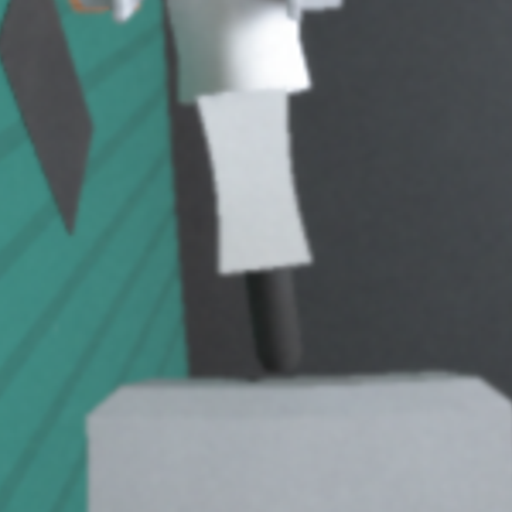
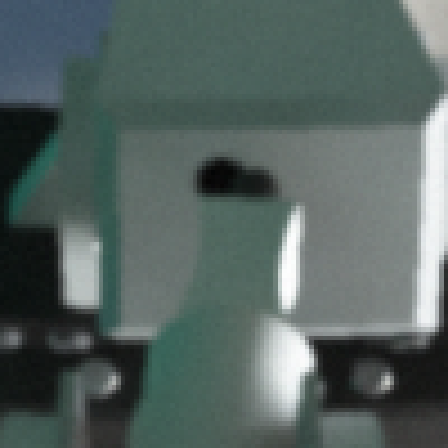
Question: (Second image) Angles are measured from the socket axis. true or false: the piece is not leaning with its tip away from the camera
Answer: true
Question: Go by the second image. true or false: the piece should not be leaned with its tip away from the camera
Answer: false
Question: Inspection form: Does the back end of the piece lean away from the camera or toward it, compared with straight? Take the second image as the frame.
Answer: The back end leans 9° away from the camera.
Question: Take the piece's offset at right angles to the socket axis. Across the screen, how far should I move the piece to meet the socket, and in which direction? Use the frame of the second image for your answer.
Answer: 2.9 mm to the left
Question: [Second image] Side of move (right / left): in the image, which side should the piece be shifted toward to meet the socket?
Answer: Left
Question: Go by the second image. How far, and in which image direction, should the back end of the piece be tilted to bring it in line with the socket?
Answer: 7° to the right
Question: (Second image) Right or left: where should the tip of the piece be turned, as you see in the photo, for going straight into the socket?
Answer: left
